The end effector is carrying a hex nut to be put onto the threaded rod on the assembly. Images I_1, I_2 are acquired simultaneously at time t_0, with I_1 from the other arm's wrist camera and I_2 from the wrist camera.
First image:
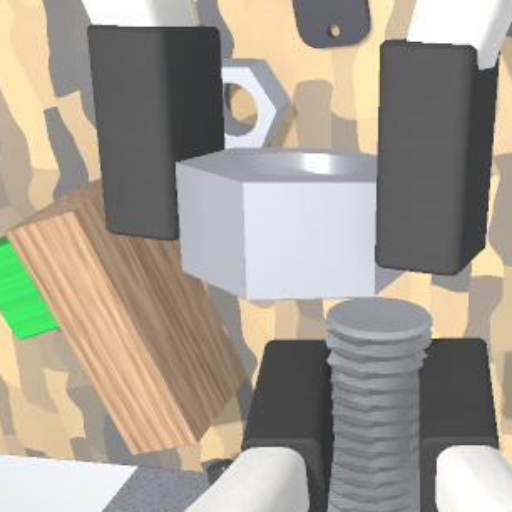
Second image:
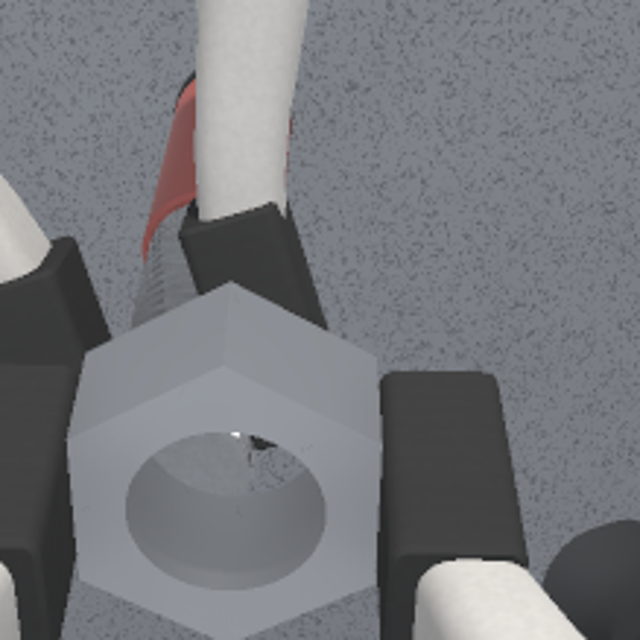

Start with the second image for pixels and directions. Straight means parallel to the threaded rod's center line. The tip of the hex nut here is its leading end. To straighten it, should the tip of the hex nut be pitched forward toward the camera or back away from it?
The tip should be pitched back away from the camera.

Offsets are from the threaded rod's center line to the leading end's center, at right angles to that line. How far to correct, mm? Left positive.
4.8 mm

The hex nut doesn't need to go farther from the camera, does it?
Yes, it does.

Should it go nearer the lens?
No

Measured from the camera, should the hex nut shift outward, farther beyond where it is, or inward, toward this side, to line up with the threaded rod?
Outward
